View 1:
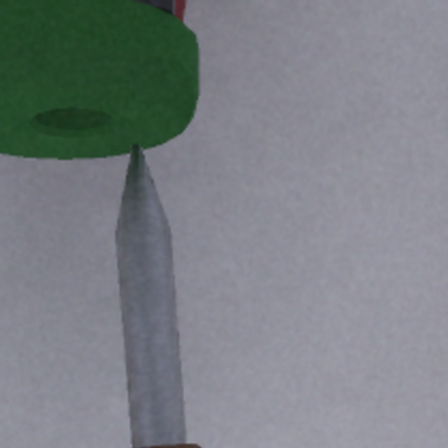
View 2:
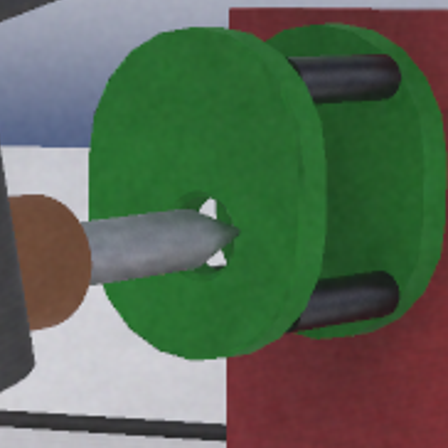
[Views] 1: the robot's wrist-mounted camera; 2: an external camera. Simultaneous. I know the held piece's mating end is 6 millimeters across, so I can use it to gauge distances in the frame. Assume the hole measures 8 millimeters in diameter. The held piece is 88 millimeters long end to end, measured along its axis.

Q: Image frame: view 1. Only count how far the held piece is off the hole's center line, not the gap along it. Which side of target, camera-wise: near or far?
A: Near.

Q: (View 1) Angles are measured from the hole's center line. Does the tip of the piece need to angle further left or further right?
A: Further right

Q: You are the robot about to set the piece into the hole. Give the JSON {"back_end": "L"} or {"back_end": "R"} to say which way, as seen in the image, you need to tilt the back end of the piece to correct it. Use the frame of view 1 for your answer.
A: {"back_end": "L"}

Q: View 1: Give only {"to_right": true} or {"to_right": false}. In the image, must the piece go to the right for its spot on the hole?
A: {"to_right": false}
